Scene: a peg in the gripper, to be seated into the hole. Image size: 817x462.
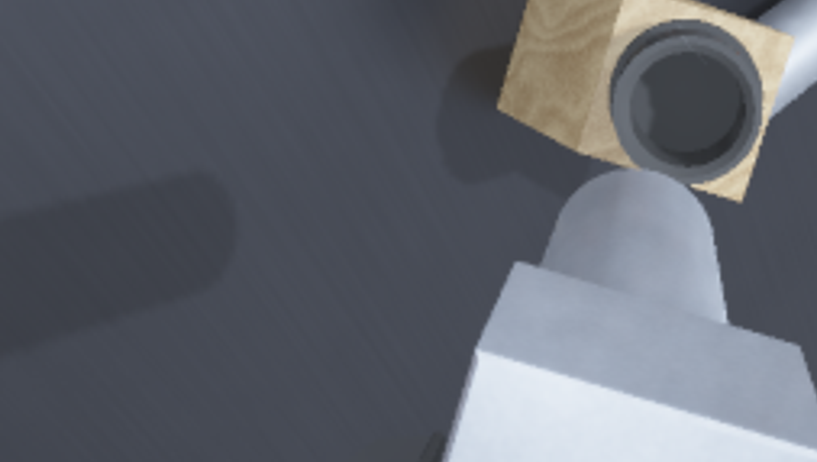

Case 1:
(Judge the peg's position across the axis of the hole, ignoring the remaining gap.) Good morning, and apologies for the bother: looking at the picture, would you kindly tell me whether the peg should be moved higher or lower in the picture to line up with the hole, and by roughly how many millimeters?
Higher, by 11.4 mm

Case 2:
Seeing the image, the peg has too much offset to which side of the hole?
The left

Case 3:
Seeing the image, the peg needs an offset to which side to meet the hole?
The right

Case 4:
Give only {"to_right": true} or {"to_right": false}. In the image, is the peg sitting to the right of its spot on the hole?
{"to_right": false}
